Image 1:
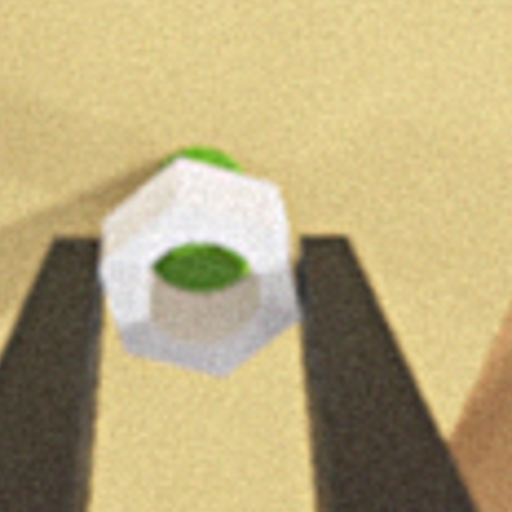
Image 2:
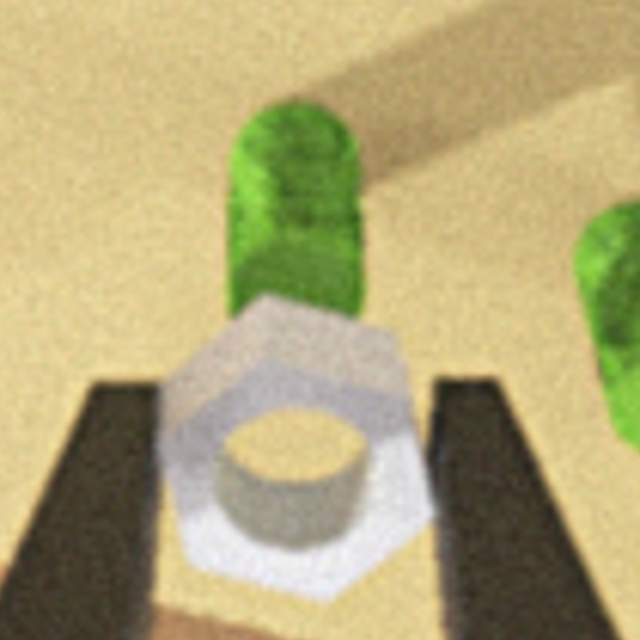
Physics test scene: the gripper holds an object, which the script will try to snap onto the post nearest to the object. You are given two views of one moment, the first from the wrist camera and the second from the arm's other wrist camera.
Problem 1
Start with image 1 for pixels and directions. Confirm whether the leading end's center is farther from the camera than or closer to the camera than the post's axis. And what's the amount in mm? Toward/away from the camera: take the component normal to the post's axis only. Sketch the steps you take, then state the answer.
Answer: Image 1: leading end at [201, 243], post at [200, 293]
Image 2: leading end at [295, 412], post at [296, 297]
Let g be the gap along the axis, d the offset away from image 1's camera, and s the offset to the right in image 1
s ≈ 0.1 mm
In image 1 it looks -4.6 mm out along the axis: 0.53 g + 0.85 d = -4.6
In image 2 it looks 7.7 mm out along the axis: 0.47 g - 0.88 d = 7.7
Solving: g = 2.9 mm, d = -7.2 mm
Answer: Closer, 7.2 mm
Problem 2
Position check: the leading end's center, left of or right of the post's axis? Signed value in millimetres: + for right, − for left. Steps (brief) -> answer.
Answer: Leading end at [201, 243], post at [200, 293]
Gap along the axis ≈ 2.8 mm
Pushed straight on, it lands at [200, 228]
Its miss has a component of 0.8 px right
Scale that way ≈ 10.55 px/mm
Offset = 0.8 / 10.55 = 0.1 mm
Answer: 0.1
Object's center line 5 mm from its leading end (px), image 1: [201, 272]
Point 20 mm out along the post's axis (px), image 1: [200, 419]
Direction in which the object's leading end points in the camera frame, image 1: [0.01, -0.45, 0.89]
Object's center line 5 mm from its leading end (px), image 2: [295, 452]
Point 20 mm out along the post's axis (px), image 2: [297, 458]
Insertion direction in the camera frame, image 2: [0.00, -0.45, 0.89]
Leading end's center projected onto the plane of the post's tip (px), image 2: [295, 391]
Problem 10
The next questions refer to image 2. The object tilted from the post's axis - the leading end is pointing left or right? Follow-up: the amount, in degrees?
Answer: 0°
